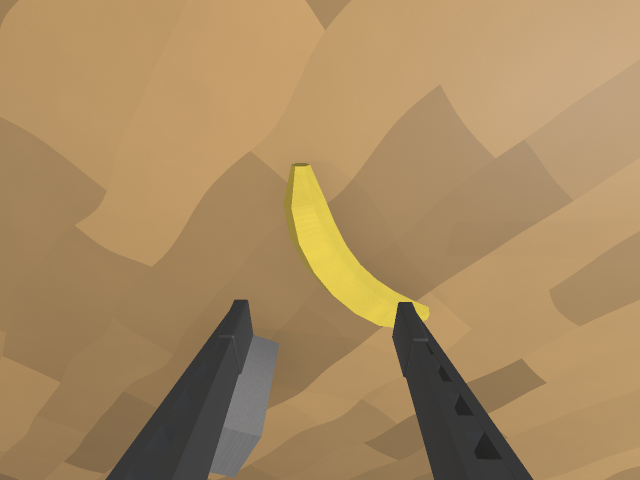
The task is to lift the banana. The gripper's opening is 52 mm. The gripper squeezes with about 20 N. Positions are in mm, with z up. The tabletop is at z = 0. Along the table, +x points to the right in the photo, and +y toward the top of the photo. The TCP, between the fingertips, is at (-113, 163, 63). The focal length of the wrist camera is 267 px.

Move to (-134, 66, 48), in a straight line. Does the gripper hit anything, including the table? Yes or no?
Yes

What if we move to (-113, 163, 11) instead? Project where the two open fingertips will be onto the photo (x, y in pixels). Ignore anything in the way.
(275, 248) and (372, 249)

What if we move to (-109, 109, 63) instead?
(274, 406) and (388, 409)

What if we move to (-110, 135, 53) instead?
(271, 348) and (389, 350)

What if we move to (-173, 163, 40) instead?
(130, 278) and (247, 280)

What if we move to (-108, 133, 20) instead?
(285, 301) and (379, 303)

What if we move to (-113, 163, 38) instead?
(265, 277) and (381, 278)

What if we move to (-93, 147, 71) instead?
(306, 367) and (450, 370)

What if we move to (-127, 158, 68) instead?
(210, 336) and (357, 339)
